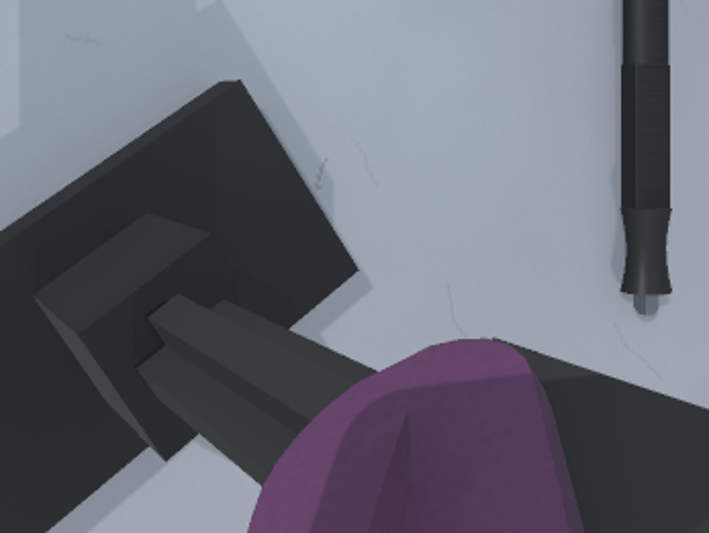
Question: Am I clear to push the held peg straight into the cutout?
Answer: Yes. It's lined up and straight, so slide it straight in.

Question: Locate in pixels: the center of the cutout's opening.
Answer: [188, 345]

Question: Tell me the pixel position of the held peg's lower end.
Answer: [188, 346]

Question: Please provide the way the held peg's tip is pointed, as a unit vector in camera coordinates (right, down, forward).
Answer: [-0.47, 0.08, 0.88]

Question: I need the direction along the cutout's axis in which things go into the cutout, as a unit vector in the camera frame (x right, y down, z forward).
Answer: [-0.47, 0.08, 0.88]

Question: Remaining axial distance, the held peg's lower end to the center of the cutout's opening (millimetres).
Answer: 0.2 mm

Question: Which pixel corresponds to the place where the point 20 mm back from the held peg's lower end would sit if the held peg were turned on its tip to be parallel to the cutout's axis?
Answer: [240, 379]

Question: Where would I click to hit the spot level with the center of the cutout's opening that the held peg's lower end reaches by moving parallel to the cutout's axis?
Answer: [188, 346]

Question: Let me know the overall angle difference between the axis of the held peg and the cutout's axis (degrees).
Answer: 0
